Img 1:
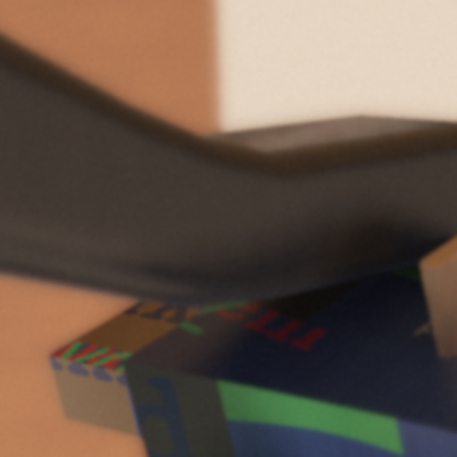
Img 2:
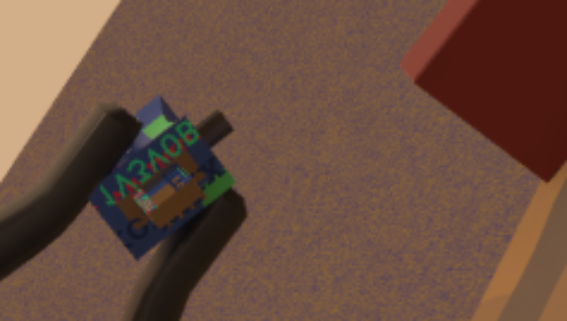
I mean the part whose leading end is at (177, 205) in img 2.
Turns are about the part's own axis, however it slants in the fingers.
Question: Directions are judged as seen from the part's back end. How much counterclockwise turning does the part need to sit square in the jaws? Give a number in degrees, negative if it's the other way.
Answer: -16
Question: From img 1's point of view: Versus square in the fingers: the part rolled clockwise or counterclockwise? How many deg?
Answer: counterclockwise, 16°
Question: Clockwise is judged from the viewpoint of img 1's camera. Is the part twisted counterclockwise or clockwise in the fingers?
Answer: counterclockwise
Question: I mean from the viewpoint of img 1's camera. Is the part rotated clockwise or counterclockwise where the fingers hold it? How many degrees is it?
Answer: counterclockwise, 16°
